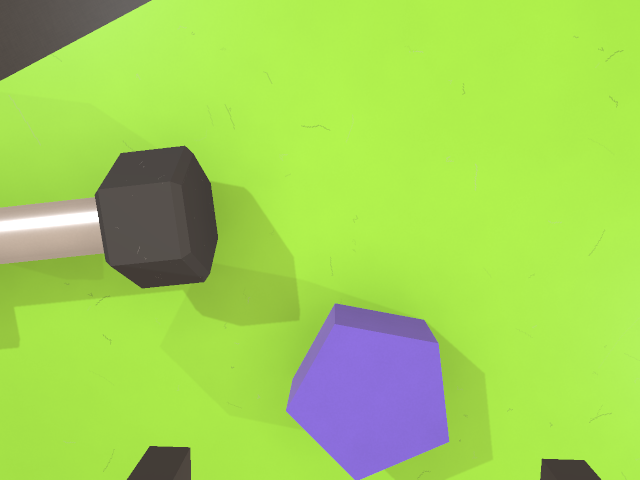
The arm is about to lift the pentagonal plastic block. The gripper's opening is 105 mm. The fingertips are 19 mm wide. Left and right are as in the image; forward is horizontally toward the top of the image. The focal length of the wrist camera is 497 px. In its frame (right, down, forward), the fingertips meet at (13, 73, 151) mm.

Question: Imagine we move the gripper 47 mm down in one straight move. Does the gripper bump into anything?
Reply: No.
